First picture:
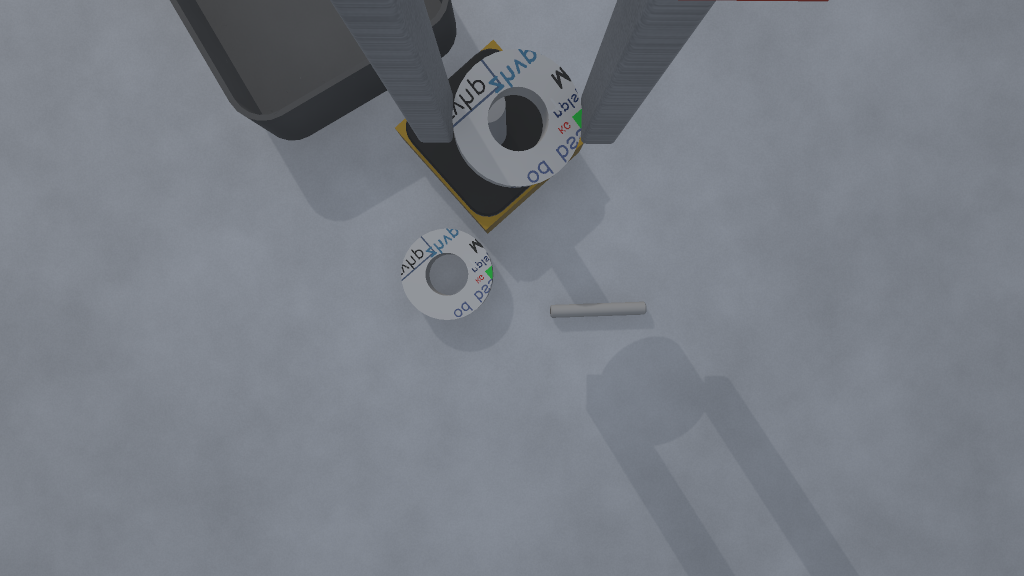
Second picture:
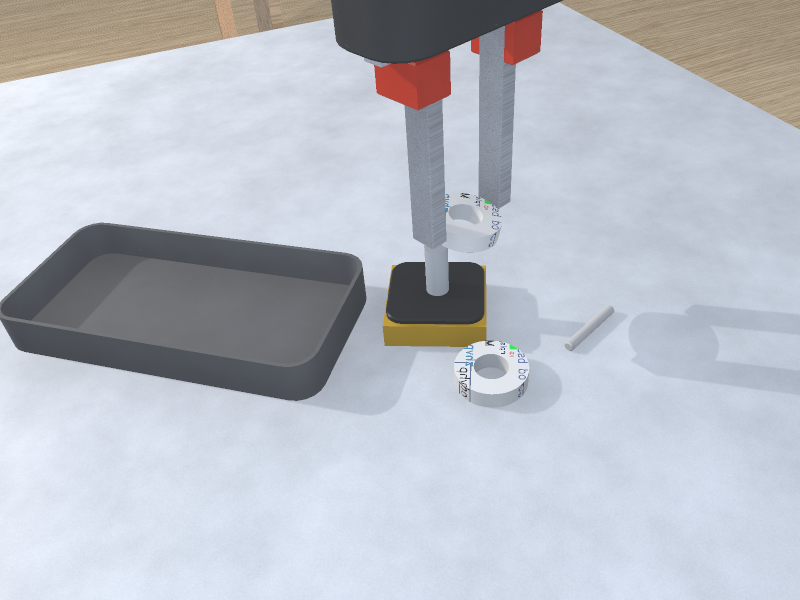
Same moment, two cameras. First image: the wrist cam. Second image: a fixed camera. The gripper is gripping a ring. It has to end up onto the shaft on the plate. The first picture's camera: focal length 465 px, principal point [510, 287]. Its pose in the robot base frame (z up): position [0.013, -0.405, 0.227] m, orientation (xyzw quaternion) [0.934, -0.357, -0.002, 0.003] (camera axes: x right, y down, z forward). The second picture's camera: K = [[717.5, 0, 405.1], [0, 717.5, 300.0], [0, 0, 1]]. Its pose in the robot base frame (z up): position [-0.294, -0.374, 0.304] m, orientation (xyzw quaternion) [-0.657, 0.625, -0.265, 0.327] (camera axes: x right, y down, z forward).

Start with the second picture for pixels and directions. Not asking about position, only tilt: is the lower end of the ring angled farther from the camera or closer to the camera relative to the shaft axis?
Farther
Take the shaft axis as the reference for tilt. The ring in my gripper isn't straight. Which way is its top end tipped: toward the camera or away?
Toward the camera.
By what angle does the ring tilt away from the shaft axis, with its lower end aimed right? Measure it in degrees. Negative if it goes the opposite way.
-11.0
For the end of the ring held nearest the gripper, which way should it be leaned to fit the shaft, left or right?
left
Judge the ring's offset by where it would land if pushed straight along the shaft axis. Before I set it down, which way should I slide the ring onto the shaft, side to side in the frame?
Left
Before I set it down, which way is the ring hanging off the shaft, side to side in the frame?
Right
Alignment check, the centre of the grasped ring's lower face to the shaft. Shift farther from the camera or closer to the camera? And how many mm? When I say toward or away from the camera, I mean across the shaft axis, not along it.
1.0 mm farther
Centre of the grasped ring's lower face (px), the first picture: [514, 125]
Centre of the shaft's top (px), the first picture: [486, 104]
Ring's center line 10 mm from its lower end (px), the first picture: [518, 119]
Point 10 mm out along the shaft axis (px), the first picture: [485, 92]
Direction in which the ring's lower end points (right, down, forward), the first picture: [-0.11, -0.17, 0.98]
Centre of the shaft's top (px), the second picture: [435, 246]
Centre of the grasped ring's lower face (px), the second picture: [462, 229]
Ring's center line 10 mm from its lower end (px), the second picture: [465, 215]
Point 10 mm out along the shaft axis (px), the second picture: [435, 232]
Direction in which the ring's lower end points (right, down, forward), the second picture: [-0.13, 0.73, 0.67]
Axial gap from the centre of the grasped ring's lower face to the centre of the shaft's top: 11.8 mm
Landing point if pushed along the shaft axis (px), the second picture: [462, 246]
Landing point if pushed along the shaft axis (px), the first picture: [514, 136]
